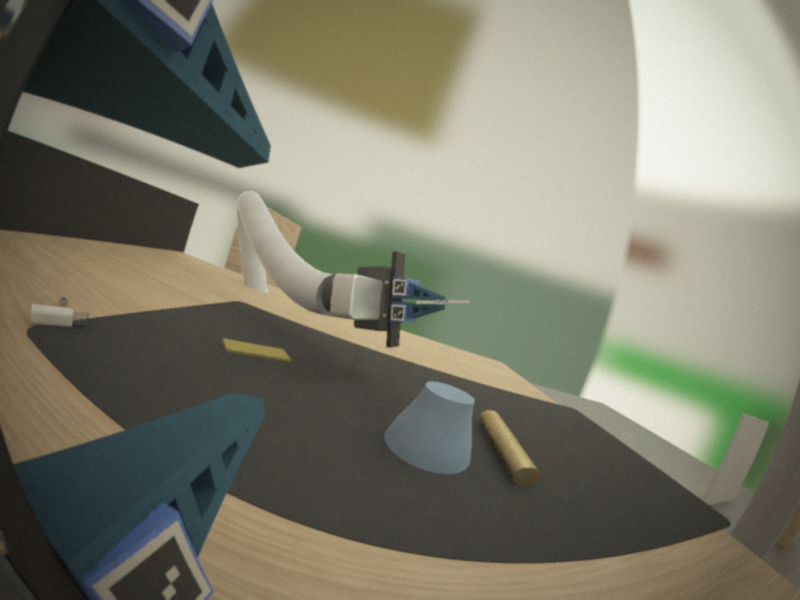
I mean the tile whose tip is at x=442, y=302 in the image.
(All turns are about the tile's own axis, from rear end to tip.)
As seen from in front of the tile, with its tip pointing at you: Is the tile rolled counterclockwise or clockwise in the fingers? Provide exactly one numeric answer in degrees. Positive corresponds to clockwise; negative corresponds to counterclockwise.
-4
